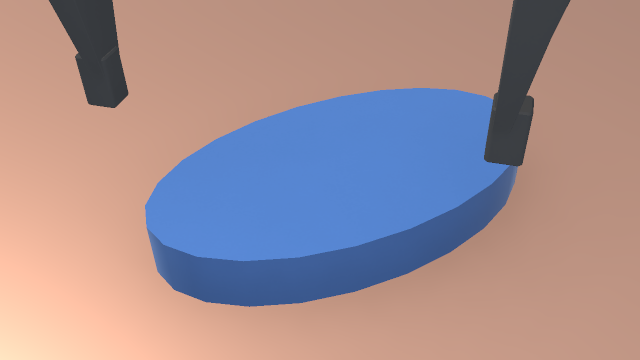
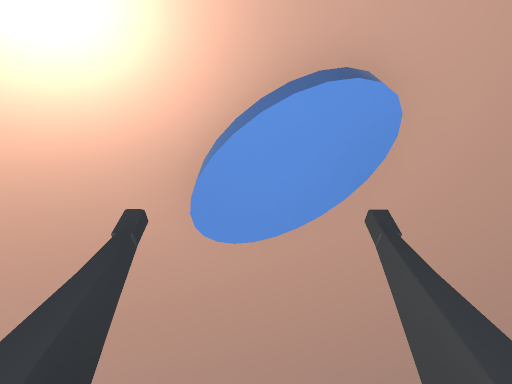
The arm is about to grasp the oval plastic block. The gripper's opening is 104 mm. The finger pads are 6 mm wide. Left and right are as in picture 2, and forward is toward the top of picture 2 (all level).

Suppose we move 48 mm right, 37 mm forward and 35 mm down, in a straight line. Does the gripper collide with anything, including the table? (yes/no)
yes

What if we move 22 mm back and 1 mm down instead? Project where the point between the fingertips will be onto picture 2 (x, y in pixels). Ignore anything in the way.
(256, 243)

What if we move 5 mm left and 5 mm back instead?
(246, 223)

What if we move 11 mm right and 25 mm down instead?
(277, 184)

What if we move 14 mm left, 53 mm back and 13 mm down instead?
(234, 263)

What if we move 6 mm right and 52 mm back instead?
(266, 279)

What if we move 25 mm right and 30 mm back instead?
(302, 256)
